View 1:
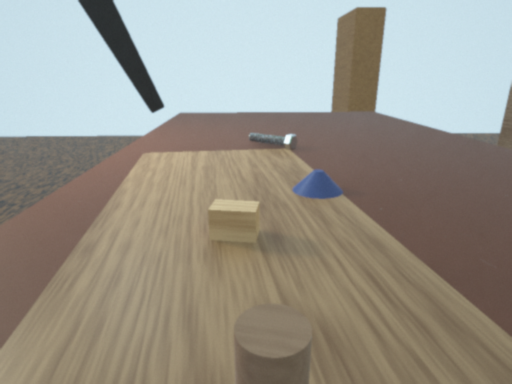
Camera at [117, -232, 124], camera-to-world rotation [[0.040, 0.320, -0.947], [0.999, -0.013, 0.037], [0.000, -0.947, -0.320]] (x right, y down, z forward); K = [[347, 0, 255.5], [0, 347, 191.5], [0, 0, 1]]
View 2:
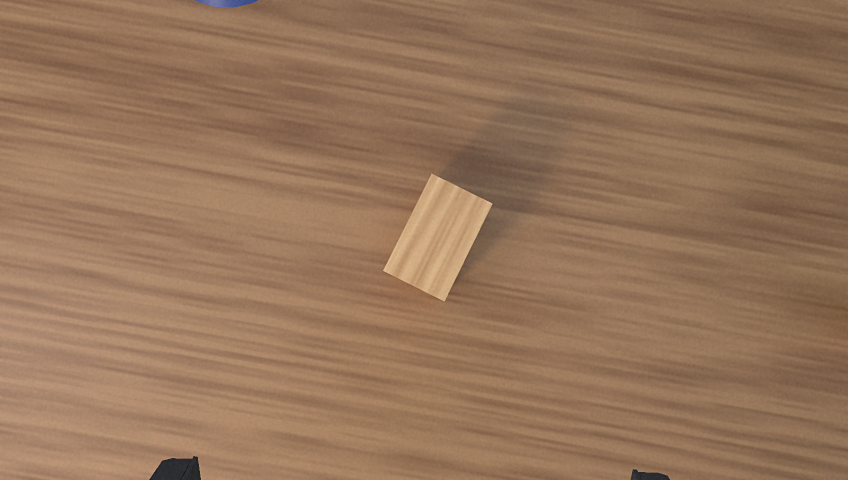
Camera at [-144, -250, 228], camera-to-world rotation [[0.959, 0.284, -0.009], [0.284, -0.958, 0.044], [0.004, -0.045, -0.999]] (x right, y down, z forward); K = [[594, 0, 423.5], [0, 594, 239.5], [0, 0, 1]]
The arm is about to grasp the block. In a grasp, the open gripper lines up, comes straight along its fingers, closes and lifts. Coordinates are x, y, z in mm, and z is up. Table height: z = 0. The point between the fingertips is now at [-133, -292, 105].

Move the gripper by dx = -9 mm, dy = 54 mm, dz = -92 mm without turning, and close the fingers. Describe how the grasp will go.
It's held firmly, and lifts cleanly.

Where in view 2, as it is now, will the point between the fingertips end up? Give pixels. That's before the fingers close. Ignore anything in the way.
[436, 235]

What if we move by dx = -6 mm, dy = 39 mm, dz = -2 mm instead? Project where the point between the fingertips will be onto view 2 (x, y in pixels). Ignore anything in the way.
[442, 283]

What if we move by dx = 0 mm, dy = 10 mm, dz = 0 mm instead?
[429, 429]

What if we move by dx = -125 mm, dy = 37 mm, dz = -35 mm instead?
[6, 161]

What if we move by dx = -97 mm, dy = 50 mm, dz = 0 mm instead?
[35, 110]
